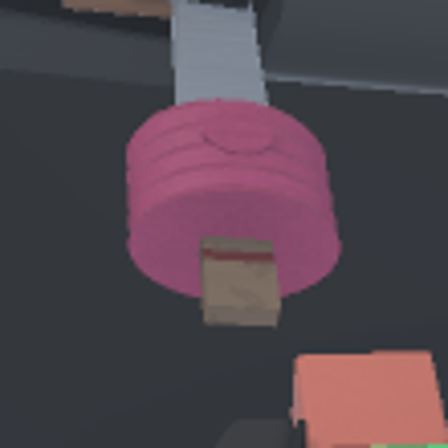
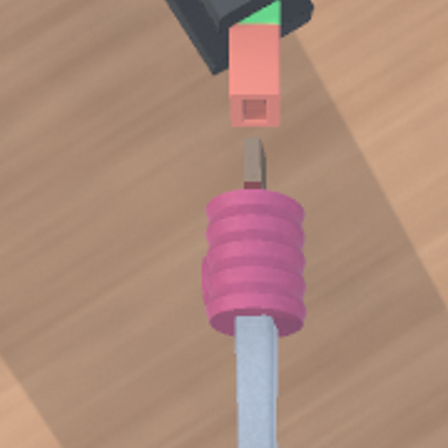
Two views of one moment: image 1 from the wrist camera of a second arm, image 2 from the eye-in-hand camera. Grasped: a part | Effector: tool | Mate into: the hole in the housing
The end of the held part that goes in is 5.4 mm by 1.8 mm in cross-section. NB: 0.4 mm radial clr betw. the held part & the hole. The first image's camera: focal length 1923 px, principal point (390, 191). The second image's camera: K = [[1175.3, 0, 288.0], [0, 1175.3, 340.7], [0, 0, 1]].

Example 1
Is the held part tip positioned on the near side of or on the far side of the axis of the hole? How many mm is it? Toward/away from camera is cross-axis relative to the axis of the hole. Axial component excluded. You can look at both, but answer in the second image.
Near side, 7.8 mm
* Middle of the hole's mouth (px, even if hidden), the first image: (361, 384)
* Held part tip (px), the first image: (242, 316)
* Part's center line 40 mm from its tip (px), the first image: (212, 17)
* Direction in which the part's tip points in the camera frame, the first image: [0.13, 0.61, -0.78]
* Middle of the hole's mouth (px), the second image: (255, 111)
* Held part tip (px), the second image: (254, 146)
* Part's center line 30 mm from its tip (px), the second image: (257, 414)
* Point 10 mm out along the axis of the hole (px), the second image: (255, 191)
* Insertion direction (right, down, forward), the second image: [-0.01, -0.98, 0.21]
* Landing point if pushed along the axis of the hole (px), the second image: (254, 83)
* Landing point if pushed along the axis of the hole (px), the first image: (249, 387)
